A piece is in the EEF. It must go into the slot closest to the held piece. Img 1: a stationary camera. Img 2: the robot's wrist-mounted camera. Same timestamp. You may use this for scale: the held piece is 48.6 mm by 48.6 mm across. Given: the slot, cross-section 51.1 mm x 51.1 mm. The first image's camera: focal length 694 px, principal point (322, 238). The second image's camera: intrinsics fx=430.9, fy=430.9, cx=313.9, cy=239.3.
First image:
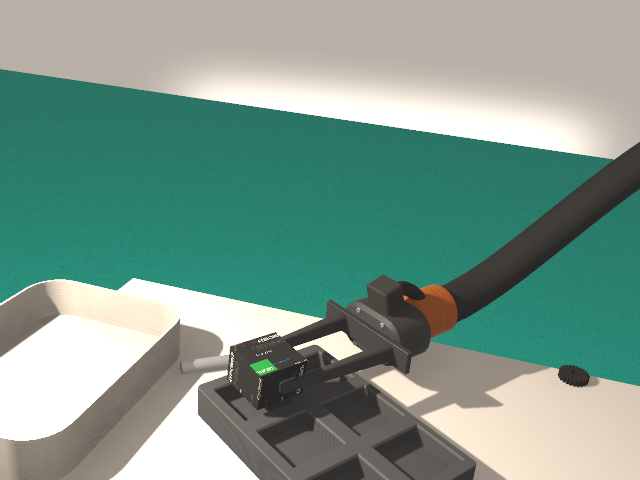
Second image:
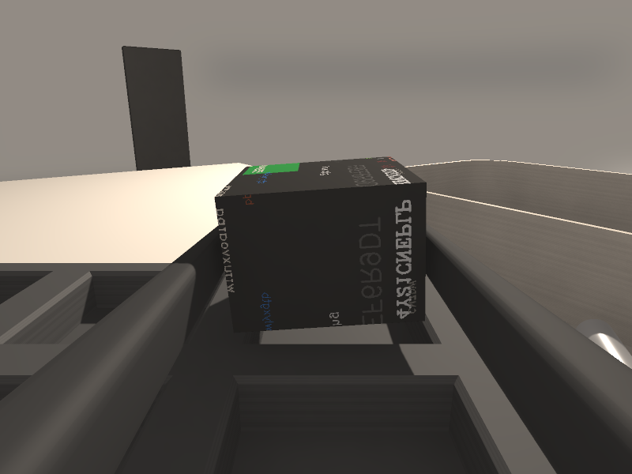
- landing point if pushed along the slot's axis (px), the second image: (326, 312)
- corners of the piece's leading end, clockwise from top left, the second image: (257, 264), (392, 255), (425, 321), (233, 332)
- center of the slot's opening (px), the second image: (337, 300)
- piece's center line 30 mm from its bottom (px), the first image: (268, 358)
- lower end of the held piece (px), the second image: (326, 287)
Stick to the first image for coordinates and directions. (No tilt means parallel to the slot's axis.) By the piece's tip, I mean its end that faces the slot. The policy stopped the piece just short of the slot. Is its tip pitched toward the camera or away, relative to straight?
Its tip is pitched away from the camera.
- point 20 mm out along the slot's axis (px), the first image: (255, 375)
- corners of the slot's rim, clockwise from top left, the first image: (214, 389), (261, 371), (294, 399), (245, 419)
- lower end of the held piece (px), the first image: (264, 385)
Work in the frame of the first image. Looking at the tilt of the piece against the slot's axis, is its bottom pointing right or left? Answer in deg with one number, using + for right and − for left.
-3
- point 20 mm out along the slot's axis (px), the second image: (338, 243)
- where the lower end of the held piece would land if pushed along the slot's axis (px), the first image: (264, 393)
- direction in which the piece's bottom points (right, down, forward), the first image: [-0.14, 0.89, 0.43]
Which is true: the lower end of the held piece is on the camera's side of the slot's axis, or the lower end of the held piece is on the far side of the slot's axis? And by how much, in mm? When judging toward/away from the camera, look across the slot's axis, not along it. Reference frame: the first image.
far side, 1.7 mm
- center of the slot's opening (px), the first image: (254, 394)
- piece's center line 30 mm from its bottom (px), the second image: (320, 191)
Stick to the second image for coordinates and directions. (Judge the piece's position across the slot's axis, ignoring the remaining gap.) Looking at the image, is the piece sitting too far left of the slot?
Yes
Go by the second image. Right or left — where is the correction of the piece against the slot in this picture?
Right
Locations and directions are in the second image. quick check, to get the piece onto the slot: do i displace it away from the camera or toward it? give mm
away from the camera, 8.3 mm
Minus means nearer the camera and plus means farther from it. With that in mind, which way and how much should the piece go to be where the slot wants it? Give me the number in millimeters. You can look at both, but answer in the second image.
+8.3 mm
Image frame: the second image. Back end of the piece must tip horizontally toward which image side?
Right
